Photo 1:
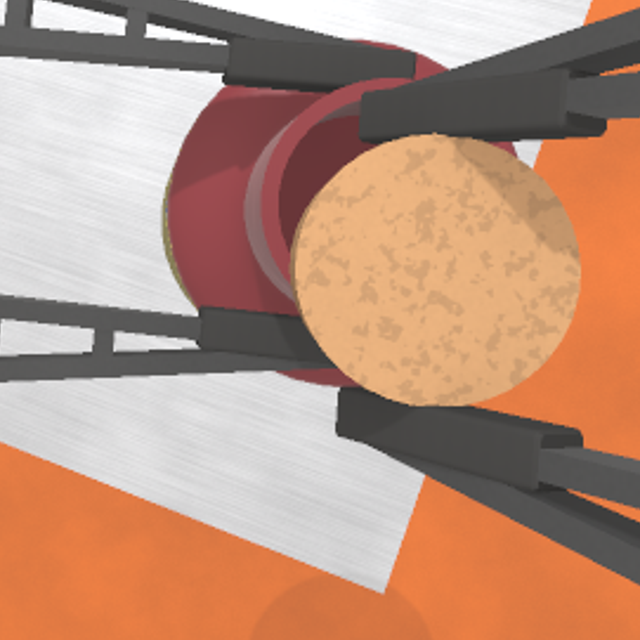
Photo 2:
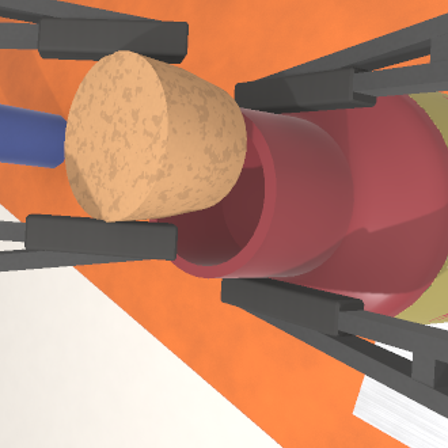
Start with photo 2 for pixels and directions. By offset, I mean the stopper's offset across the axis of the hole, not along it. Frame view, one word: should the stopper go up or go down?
down
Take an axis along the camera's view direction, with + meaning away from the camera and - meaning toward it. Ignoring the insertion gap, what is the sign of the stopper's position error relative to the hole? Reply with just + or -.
+
